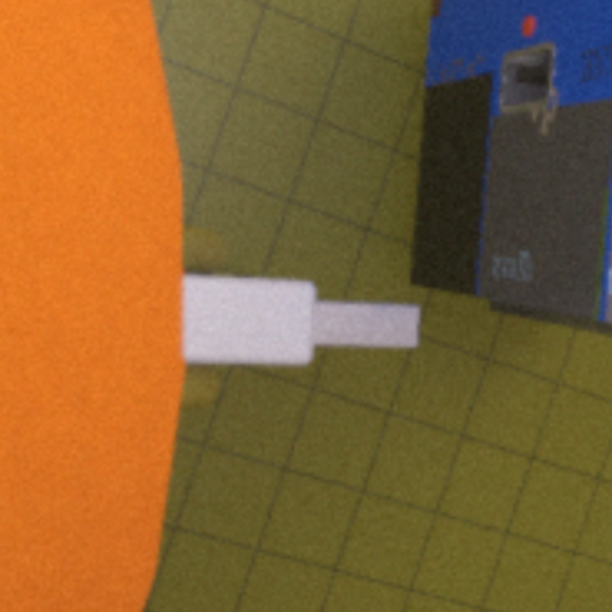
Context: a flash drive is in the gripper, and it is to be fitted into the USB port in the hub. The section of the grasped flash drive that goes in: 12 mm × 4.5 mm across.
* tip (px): [396, 324]
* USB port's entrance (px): [526, 79]
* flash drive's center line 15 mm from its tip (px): [261, 319]
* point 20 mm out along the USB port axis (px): [329, 53]
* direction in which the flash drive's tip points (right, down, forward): [0.87, 0.04, 0.49]
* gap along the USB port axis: 7 mm
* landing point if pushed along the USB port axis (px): [458, 328]
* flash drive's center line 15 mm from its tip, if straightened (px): [257, 316]
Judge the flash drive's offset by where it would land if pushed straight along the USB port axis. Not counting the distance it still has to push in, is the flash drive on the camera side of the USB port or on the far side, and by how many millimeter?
On the far side, 13 mm.
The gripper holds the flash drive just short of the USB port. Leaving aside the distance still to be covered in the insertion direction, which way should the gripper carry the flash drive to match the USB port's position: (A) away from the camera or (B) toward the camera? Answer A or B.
B
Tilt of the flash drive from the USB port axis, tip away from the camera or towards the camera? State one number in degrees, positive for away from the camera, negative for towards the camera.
+6.7
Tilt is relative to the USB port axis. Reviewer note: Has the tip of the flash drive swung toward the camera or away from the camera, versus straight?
The tip has swung 6.7° away from the camera.
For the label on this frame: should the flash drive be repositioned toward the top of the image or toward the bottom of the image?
Top
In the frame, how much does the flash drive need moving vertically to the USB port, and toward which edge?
26 mm, toward the top edge
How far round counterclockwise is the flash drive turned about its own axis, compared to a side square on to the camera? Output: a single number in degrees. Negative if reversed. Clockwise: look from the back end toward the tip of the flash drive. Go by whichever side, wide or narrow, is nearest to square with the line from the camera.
-1.4
